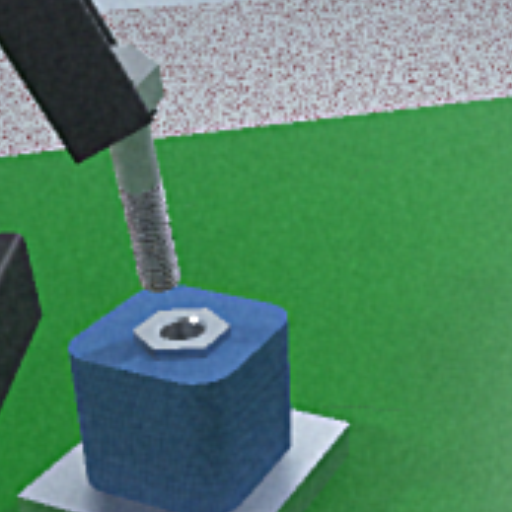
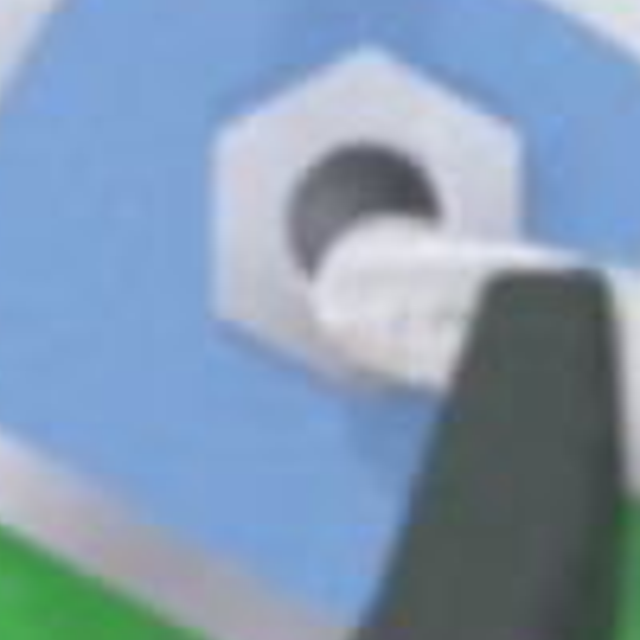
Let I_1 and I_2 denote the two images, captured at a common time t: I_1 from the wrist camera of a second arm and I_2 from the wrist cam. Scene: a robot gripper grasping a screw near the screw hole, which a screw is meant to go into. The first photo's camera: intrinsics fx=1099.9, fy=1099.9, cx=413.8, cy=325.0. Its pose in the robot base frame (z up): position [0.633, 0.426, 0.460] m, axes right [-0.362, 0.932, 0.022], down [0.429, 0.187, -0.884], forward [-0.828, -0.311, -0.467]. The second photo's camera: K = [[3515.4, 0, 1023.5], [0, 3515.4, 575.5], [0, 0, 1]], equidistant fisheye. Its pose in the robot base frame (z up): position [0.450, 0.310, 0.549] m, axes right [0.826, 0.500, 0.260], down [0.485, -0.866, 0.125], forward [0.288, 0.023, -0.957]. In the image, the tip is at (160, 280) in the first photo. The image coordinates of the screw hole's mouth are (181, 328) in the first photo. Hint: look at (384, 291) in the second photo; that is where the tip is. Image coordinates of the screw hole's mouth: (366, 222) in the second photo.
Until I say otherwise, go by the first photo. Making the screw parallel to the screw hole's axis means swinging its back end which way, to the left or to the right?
Right

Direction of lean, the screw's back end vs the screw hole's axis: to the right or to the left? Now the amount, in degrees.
Left, 5 degrees

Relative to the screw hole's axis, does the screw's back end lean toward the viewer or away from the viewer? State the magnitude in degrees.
Toward, 17 degrees

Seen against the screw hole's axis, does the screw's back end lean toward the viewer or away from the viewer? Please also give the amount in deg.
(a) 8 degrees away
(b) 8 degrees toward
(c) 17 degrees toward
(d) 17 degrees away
c

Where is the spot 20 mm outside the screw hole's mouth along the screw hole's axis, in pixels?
(173, 237)

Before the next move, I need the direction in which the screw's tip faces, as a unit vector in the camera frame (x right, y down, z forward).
[-0.01, 0.70, 0.71]

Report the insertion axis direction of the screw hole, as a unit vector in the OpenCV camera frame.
[-0.02, 0.88, 0.47]

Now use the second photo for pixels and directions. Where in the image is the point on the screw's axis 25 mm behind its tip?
(587, 346)

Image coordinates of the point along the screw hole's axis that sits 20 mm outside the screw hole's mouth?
(396, 233)

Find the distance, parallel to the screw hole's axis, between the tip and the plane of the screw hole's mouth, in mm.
11.1 mm

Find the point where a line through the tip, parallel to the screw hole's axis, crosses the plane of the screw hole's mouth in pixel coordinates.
(368, 281)

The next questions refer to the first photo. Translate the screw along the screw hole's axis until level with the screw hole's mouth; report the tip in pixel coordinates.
(165, 329)
